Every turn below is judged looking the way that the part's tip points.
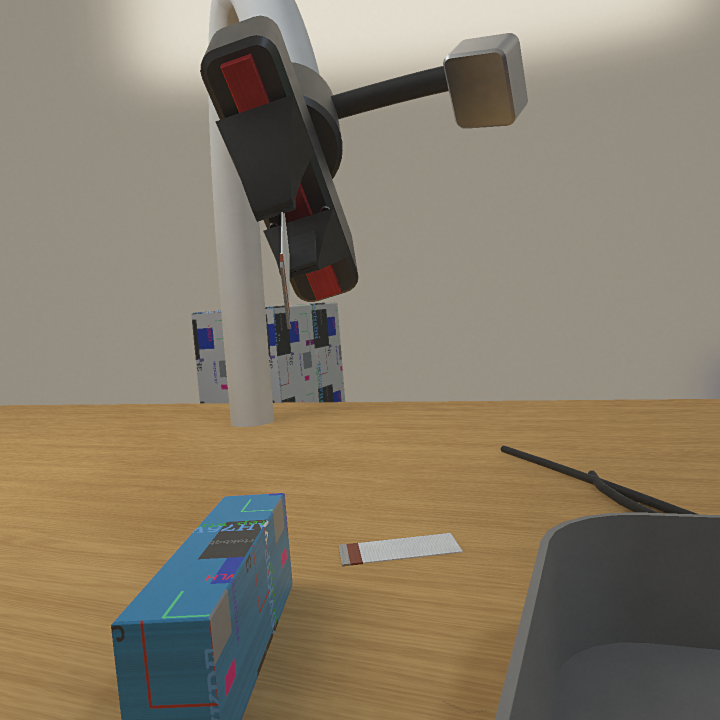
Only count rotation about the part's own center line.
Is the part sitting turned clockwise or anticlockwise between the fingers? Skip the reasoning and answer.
anticlockwise
